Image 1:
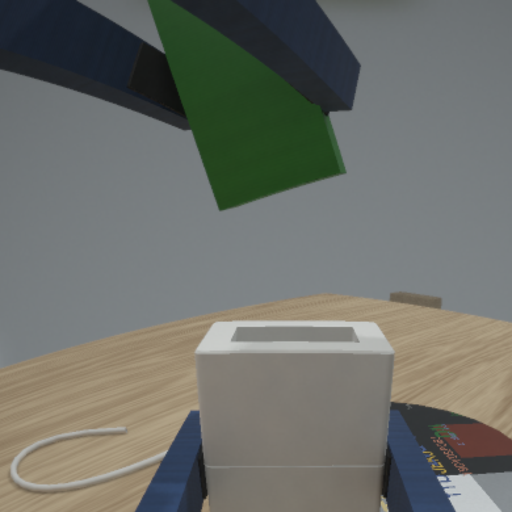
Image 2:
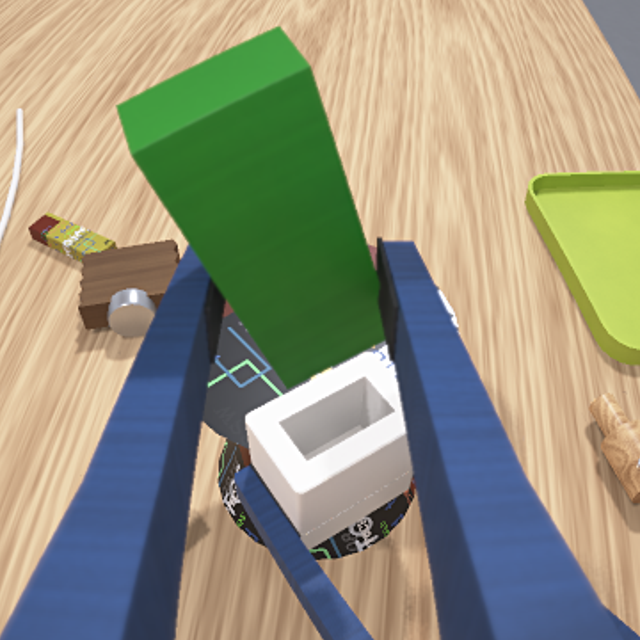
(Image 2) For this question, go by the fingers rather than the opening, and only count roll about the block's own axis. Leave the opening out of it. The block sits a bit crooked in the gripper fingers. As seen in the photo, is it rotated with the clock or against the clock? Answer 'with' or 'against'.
against
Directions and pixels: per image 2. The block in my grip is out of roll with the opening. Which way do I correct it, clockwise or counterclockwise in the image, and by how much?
Counterclockwise, by 11°.
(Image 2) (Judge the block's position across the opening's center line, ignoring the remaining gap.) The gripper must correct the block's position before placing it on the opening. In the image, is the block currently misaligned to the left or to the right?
To the left
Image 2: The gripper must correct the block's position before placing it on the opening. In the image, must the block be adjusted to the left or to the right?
To the right
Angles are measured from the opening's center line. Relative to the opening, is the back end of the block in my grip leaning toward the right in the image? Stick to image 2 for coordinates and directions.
No
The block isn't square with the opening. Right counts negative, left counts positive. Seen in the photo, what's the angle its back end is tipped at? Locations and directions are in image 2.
14°
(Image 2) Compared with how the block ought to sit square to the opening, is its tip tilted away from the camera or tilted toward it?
Away from the camera
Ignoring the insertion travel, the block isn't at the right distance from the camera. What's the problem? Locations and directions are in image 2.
It's too close to the camera.
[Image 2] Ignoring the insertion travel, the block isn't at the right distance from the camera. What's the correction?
Move it farther from the camera.
